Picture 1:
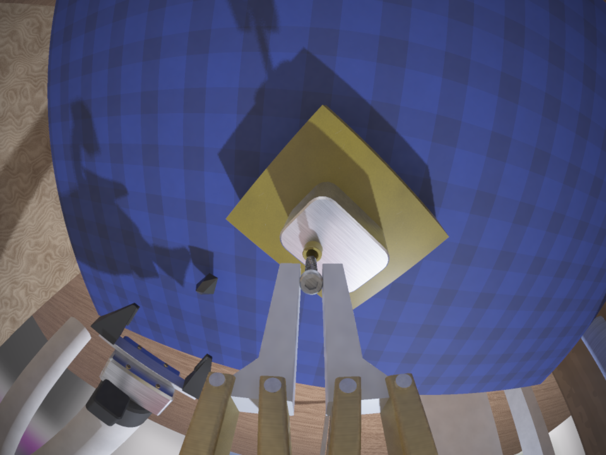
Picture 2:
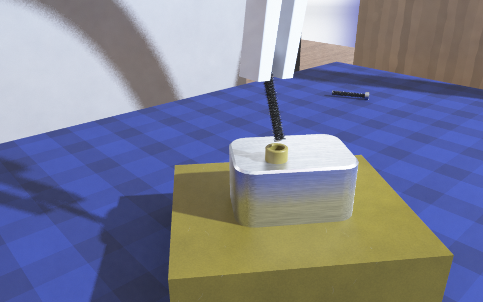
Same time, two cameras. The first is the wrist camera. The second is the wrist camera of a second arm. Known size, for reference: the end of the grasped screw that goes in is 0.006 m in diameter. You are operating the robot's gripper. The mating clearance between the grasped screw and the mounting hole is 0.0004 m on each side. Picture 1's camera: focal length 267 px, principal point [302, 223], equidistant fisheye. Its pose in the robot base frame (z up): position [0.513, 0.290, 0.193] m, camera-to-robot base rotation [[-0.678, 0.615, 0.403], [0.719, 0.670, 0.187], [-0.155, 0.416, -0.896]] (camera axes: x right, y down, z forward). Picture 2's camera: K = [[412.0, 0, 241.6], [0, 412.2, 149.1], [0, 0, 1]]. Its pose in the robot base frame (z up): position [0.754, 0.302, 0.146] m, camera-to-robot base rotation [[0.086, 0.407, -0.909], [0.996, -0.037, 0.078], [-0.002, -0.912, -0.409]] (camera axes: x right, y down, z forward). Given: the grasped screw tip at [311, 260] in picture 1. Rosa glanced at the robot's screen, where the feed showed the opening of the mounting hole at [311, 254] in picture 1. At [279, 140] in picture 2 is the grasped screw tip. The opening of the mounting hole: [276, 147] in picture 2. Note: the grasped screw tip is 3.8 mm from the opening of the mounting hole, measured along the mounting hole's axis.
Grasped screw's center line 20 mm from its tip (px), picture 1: [311, 269]
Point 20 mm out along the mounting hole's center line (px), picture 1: [306, 276]
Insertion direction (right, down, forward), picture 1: [0.15, -0.42, 0.90]
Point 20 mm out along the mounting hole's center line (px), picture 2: [278, 106]
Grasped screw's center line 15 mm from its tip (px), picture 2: [273, 108]
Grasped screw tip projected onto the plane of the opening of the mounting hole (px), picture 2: [279, 148]
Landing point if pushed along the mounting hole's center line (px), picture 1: [311, 257]

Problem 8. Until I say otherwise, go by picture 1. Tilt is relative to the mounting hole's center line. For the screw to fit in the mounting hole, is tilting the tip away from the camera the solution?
No

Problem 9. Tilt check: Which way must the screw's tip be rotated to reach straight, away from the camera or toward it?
The tip must be rotated 22° toward the camera.

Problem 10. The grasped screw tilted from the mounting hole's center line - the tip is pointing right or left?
Left

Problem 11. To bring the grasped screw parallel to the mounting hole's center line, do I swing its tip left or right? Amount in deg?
3 degrees right

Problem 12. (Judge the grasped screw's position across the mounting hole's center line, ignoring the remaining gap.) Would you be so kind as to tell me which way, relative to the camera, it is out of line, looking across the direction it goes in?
Away from the camera

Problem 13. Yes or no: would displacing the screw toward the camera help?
Yes

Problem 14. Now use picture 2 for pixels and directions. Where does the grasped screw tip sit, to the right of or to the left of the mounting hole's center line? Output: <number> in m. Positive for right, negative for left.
0.0013
